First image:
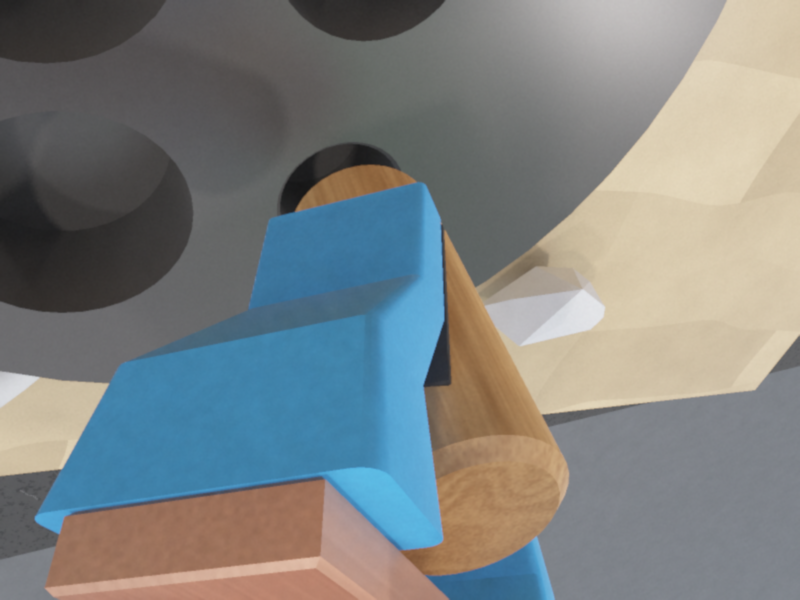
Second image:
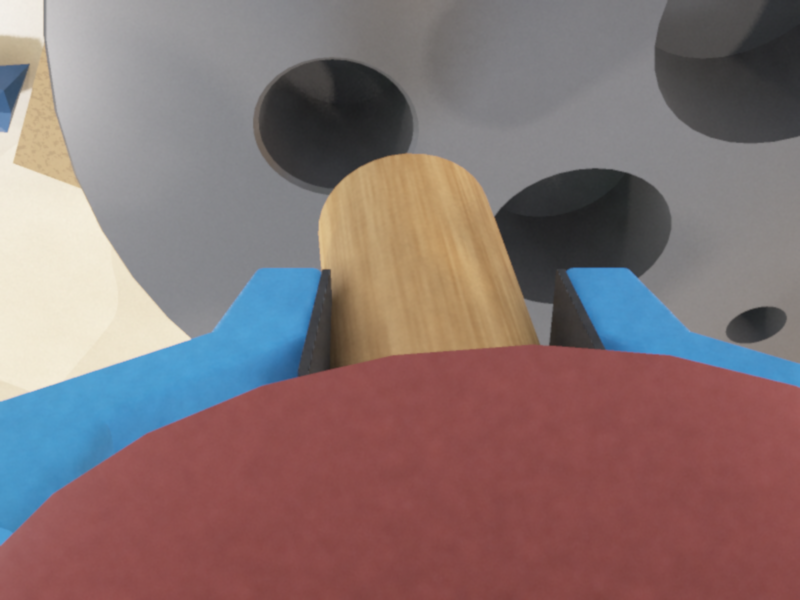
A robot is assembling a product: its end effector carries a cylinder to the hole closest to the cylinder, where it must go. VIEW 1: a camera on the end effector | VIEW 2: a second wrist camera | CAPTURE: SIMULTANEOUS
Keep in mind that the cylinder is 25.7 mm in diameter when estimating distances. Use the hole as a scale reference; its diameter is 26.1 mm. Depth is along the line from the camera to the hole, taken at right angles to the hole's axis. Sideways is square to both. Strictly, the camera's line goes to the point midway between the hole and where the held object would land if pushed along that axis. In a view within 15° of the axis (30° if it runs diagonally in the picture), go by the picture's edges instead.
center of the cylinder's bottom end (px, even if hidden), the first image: [360, 223]
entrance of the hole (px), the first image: [342, 200]
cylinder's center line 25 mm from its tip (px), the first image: [393, 311]
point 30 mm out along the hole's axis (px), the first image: [392, 293]
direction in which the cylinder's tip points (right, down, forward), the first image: [-0.25, -0.62, 0.74]
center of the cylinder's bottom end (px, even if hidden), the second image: [403, 220]
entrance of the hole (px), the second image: [336, 132]
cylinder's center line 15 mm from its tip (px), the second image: [417, 285]
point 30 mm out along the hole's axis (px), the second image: [330, 257]
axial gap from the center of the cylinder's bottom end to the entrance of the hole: 21.1 mm
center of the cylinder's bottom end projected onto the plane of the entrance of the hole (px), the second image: [399, 136]
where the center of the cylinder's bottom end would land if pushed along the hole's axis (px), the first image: [326, 161]

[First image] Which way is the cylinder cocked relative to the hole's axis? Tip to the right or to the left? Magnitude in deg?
5 degrees right

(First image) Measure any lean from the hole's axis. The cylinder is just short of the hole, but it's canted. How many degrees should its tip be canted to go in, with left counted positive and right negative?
+5°

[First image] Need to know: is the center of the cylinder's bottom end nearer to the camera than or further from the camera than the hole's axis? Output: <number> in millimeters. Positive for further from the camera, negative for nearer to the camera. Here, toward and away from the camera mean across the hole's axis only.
-10.7

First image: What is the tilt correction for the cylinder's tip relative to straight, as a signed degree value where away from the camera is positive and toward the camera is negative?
-6°

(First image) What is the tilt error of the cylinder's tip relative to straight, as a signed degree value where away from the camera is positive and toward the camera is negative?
+6°

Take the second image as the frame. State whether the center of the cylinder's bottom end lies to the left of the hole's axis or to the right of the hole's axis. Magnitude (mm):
10.7 mm right

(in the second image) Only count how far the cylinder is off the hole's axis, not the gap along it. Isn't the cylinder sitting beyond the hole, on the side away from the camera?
Yes

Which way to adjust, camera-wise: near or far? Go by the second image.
Near.
